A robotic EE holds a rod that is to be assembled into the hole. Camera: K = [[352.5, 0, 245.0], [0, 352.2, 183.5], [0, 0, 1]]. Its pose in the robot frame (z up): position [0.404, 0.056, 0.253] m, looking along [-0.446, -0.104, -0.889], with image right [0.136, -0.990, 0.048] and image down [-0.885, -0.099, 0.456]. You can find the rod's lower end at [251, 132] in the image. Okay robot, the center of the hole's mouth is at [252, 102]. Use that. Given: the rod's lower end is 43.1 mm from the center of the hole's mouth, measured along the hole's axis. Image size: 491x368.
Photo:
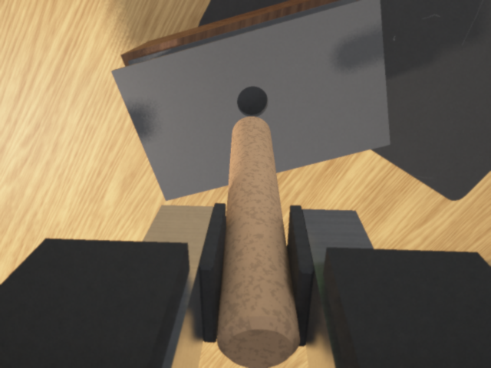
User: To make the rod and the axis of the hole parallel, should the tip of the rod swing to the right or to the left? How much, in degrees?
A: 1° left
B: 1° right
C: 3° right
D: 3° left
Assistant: D
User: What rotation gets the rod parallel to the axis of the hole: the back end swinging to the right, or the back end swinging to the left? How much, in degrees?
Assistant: right, 3°
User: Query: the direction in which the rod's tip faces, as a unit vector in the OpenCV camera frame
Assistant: [0.00, -0.54, 0.84]
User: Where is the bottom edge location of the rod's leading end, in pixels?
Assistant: [251, 146]
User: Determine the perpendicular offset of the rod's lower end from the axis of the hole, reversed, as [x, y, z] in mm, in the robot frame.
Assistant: [-0.5, -3.4, 0.0]
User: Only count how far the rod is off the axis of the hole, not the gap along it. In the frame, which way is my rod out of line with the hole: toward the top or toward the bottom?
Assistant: top
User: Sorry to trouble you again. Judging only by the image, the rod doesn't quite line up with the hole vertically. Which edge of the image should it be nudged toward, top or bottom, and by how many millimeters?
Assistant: Bottom, 1.0 mm
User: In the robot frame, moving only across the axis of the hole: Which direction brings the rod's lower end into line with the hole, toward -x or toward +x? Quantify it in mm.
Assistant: -x, 0.5 mm
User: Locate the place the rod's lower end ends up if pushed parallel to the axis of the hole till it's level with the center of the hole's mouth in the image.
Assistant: [244, 99]
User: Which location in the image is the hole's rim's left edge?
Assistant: [237, 102]
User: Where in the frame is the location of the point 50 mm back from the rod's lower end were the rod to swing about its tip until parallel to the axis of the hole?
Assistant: [267, 217]
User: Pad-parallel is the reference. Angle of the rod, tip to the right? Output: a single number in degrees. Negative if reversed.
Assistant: -3
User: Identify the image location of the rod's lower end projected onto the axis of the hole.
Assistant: [261, 135]
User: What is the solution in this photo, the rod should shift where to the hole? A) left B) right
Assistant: B
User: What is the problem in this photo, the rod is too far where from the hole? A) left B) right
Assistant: A
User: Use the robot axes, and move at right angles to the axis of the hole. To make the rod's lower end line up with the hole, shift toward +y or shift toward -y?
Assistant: -y
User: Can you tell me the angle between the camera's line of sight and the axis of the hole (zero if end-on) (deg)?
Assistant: 15°
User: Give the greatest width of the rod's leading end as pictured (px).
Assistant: 30 px
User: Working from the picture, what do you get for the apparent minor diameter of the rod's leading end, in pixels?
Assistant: 28 px
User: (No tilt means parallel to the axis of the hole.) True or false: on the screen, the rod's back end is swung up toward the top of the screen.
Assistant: False
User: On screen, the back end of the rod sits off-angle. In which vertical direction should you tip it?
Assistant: Up
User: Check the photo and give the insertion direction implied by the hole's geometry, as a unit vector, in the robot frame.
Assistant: [0.00, 0.00, -1.00]
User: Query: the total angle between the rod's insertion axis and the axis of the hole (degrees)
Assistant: 6°
